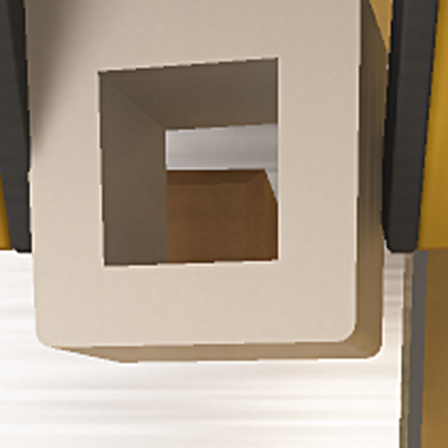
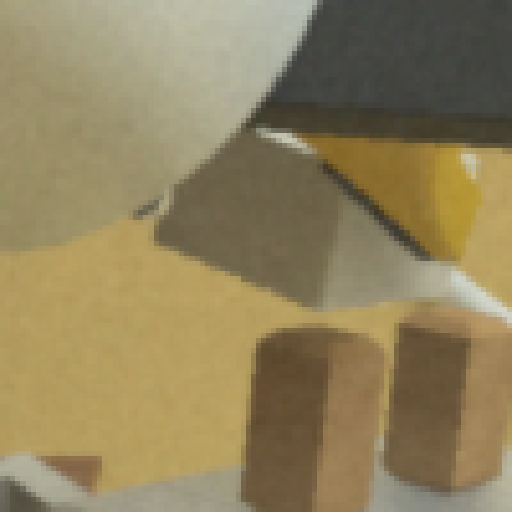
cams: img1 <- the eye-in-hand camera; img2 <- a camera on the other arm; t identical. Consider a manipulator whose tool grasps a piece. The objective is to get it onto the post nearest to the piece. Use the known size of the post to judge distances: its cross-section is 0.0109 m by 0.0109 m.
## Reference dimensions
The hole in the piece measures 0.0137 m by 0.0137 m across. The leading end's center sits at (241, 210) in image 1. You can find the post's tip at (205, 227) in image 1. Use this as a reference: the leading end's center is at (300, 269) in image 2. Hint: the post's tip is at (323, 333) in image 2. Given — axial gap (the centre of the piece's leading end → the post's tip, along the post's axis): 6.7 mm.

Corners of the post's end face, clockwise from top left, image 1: (165, 185), (245, 183), (245, 269), (166, 270)
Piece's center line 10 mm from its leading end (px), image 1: (211, 185)
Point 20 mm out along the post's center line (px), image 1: (168, 178)
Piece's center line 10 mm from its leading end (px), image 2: (318, 186)
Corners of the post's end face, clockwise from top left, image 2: (277, 329), (317, 323), (369, 336), (329, 342)
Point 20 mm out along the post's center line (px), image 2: (342, 160)
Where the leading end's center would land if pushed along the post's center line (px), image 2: (294, 326)
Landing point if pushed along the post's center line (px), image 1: (249, 225)
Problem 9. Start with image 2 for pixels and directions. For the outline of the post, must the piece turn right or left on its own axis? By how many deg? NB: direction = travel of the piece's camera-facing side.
0°
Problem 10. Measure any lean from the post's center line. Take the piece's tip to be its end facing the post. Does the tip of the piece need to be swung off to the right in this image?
Yes.
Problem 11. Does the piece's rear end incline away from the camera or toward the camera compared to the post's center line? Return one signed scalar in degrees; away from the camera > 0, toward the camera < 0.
-5
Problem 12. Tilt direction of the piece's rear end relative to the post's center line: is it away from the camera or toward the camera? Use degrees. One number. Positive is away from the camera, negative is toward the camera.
-5
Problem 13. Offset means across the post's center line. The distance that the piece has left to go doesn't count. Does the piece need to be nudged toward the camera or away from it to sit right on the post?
Toward it
